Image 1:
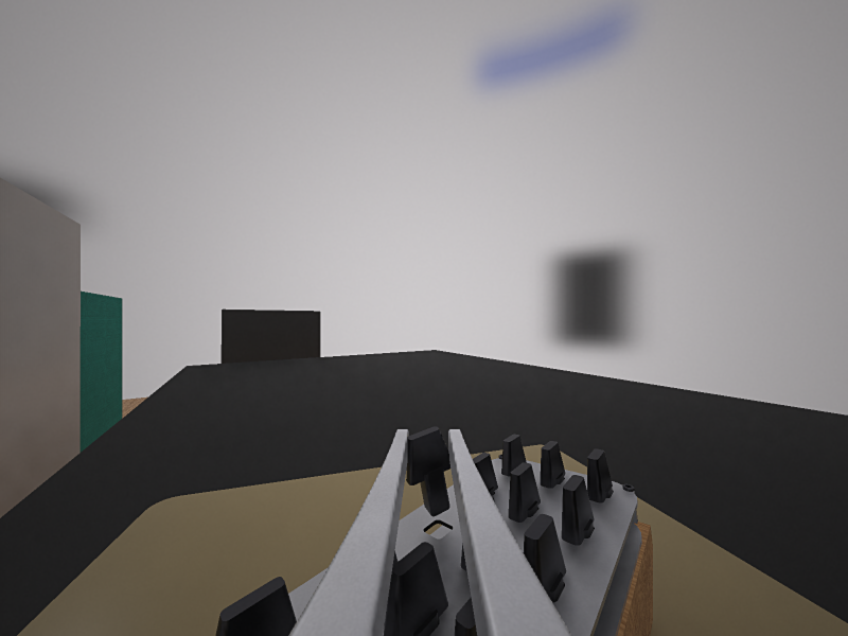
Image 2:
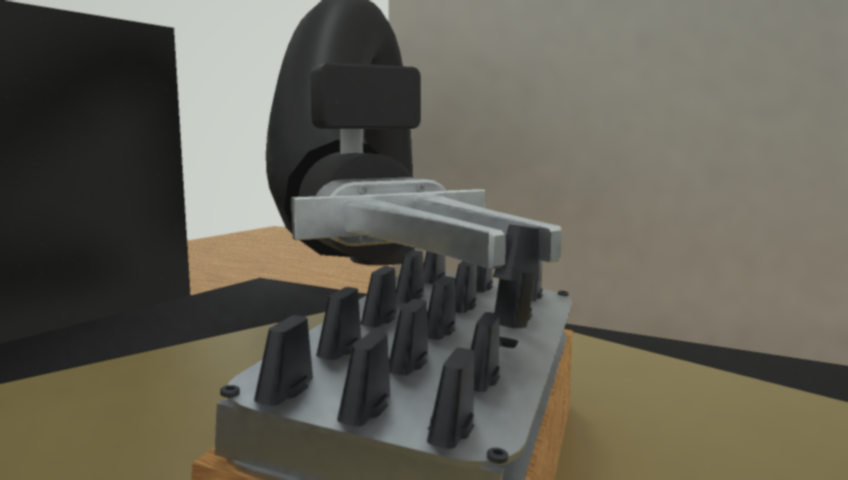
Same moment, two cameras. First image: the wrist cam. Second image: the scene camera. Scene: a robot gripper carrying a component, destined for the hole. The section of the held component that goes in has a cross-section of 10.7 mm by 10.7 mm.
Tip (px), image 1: (437, 507)
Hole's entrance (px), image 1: (438, 528)
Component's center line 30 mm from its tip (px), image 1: (426, 449)
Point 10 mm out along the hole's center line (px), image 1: (436, 507)
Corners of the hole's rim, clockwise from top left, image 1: (421, 530), (437, 518), (454, 527), (439, 540)
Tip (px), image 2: (509, 325)
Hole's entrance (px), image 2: (502, 341)
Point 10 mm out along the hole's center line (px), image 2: (505, 317)
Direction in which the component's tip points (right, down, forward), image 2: [-0.14, 0.99, 0.03]
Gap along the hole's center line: 8.0 mm
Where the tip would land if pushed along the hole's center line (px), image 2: (507, 345)
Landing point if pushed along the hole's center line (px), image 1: (438, 523)
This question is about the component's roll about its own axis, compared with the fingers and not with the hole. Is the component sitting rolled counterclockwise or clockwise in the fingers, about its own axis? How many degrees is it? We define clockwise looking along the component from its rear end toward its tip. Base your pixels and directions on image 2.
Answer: Counterclockwise, 25°
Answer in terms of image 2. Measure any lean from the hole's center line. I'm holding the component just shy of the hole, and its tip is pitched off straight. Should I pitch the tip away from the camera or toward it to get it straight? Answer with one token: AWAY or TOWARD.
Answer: AWAY
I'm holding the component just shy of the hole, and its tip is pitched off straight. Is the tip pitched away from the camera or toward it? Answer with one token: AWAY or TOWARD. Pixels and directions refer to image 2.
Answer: TOWARD
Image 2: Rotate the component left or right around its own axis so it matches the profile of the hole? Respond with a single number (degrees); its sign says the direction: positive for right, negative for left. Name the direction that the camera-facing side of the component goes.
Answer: 22
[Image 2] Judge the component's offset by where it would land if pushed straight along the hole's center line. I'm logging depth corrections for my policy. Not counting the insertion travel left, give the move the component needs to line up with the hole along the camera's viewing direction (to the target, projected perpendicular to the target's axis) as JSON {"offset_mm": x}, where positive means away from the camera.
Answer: {"offset_mm": 3.3}
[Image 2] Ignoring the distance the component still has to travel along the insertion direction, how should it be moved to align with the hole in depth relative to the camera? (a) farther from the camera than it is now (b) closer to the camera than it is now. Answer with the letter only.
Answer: a
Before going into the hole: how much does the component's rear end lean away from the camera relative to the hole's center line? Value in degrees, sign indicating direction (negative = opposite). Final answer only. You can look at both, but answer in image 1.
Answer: -7
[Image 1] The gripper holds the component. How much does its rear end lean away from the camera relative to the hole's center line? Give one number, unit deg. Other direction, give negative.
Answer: -7
